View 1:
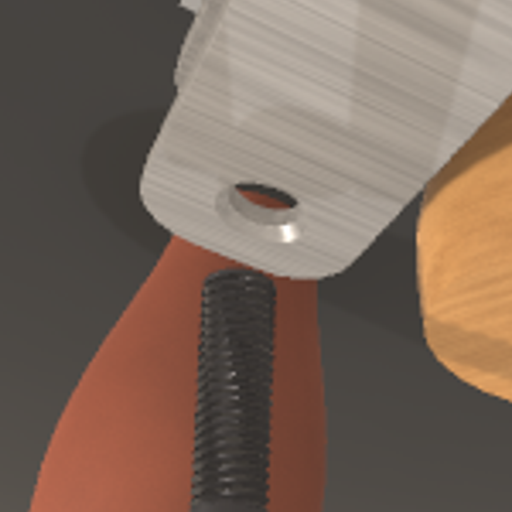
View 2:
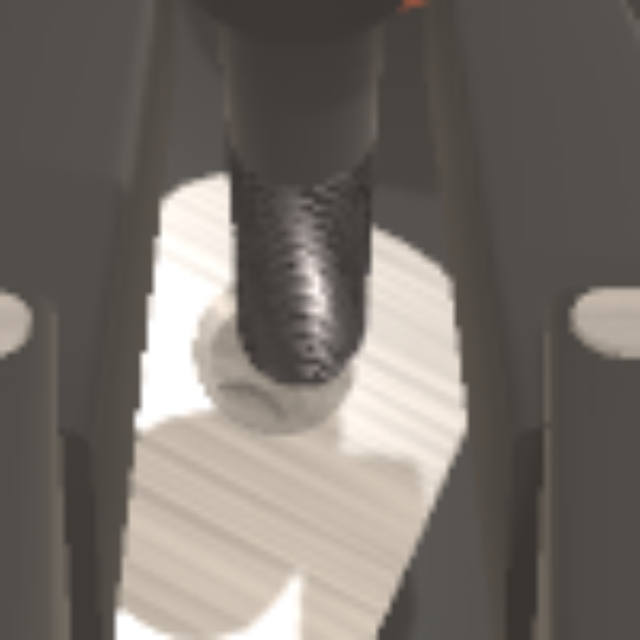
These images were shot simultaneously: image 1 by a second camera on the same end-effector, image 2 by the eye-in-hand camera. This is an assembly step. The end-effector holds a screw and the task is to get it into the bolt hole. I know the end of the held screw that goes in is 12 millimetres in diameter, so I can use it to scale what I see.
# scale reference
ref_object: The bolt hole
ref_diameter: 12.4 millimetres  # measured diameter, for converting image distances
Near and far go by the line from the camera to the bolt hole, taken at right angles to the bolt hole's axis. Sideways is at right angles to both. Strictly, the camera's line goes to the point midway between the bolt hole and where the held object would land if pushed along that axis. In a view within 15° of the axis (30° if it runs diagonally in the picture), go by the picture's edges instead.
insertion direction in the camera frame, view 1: [0.17, -0.90, 0.40]
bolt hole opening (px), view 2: (275, 353)

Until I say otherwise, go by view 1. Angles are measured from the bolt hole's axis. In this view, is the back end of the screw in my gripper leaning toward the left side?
No

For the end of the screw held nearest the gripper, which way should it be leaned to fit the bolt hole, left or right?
left
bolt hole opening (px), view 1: (262, 213)
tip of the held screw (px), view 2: (302, 329)
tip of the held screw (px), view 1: (239, 284)
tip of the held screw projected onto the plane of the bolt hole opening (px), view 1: (261, 201)
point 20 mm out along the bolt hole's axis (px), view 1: (236, 315)
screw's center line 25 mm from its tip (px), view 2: (301, 199)

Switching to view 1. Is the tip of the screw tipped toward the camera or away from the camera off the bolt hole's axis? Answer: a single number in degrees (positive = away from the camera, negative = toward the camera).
-2

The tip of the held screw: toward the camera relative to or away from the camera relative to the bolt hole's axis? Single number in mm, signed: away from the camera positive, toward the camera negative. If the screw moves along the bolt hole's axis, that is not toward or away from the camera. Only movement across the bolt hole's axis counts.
-3.5
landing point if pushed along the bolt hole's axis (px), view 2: (274, 388)
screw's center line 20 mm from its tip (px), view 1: (234, 401)
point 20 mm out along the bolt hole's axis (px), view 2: (309, 278)
